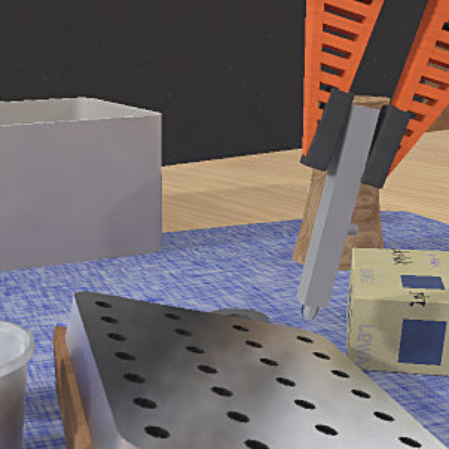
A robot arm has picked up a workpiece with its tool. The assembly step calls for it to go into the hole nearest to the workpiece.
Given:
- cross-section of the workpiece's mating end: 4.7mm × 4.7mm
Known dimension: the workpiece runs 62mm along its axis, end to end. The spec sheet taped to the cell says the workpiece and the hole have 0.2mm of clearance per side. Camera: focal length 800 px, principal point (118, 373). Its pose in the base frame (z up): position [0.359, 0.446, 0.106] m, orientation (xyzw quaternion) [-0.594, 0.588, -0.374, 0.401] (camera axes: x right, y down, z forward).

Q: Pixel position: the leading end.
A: (307, 318)

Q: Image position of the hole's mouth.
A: (305, 339)

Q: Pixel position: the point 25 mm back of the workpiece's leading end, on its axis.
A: (328, 238)

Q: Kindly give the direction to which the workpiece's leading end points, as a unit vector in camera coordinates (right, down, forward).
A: [-0.15, 0.91, 0.38]

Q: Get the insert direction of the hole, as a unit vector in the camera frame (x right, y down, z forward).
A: [-0.22, 0.91, 0.35]

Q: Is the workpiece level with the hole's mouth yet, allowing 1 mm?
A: No

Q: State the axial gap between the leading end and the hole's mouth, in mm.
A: 6.5

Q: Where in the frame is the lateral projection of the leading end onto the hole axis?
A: (311, 319)

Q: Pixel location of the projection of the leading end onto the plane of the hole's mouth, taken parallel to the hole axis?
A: (301, 338)

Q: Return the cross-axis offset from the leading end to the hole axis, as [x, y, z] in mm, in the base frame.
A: [-0.3, -1.2, -0.3]

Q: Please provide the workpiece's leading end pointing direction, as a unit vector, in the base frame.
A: [-0.02, 0.18, -0.98]

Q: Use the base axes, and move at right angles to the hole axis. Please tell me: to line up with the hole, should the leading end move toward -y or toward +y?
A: -y

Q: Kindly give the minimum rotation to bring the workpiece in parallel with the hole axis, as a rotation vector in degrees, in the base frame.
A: [4, 1, 0]

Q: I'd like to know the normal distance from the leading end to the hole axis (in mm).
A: 1.2

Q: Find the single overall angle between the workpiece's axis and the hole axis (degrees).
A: 4
